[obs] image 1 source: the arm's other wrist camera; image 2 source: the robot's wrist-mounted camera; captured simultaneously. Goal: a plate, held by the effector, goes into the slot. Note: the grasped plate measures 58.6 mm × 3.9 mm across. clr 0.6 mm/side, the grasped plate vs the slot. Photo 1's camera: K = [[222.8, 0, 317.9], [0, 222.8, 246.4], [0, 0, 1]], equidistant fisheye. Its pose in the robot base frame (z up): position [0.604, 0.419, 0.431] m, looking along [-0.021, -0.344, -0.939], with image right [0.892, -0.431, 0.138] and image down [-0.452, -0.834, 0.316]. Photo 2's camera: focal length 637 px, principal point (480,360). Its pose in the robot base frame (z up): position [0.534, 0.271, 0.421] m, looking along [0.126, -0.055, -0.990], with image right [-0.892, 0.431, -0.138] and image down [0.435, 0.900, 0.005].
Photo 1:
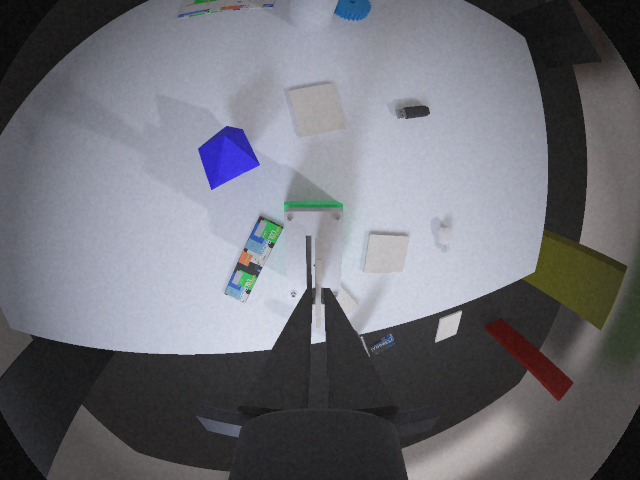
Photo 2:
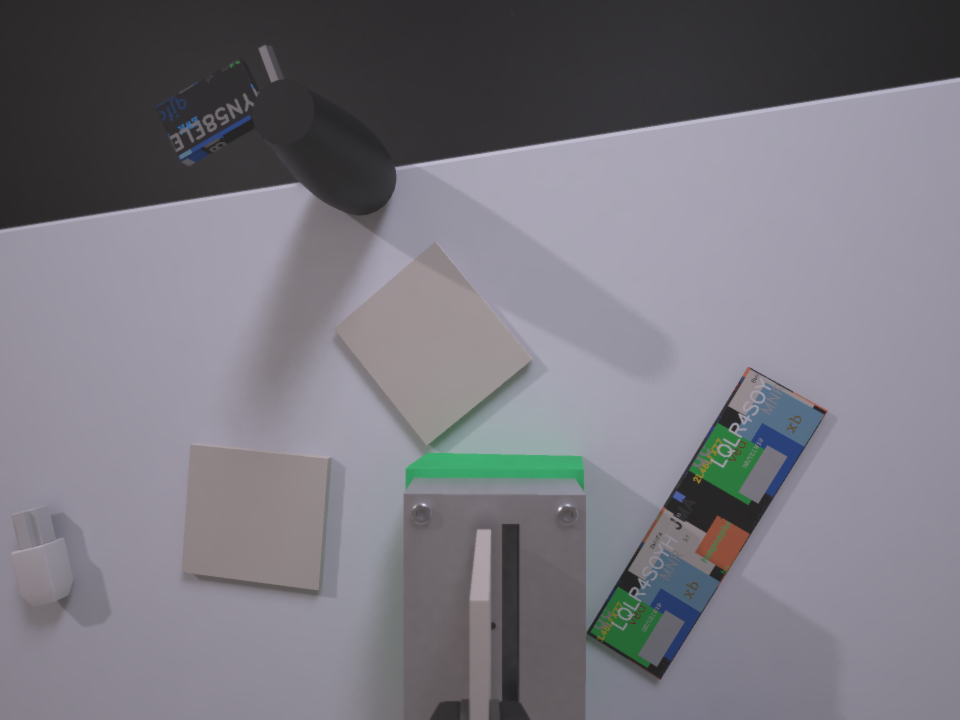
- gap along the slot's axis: 5.0 mm
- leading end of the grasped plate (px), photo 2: (484,631)
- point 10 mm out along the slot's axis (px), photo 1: (308,269)
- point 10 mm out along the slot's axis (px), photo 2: (511,640)
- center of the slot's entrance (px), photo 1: (308,265)
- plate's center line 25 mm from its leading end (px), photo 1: (317,279)
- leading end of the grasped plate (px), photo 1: (317,267)
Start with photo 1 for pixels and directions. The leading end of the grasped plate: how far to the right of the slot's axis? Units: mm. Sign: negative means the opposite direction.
7.8
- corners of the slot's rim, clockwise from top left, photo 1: (305,235), (311,235), (311,292), (306,292)
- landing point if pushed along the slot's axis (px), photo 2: (484,624)
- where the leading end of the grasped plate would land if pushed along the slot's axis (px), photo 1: (317,265)
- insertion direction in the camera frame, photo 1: [-0.02, -0.32, 0.95]
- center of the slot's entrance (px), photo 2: (510,625)
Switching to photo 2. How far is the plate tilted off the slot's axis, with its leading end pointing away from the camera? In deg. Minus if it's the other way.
0
